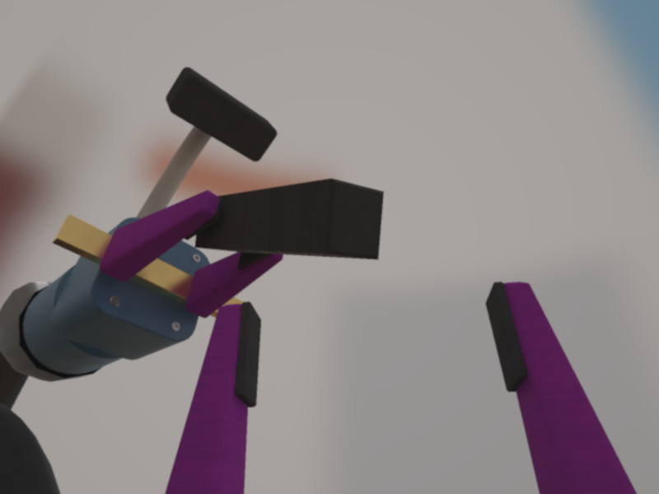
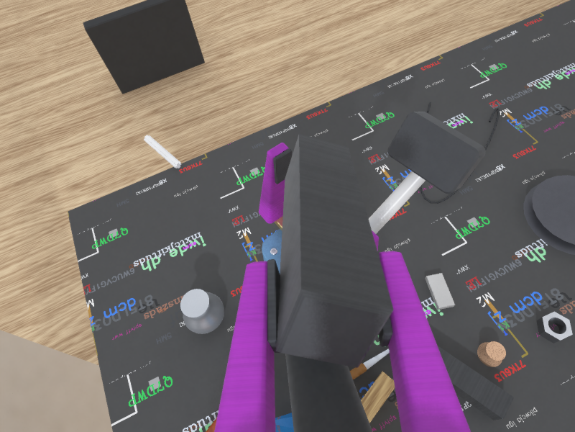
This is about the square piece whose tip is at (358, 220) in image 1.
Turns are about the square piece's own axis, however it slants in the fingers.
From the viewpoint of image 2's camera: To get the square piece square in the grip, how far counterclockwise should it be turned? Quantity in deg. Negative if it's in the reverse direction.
22

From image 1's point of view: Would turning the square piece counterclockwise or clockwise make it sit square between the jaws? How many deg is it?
clockwise, 22°

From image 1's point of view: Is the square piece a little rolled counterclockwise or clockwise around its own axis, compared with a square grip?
counterclockwise

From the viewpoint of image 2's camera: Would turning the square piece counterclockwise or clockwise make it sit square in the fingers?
counterclockwise
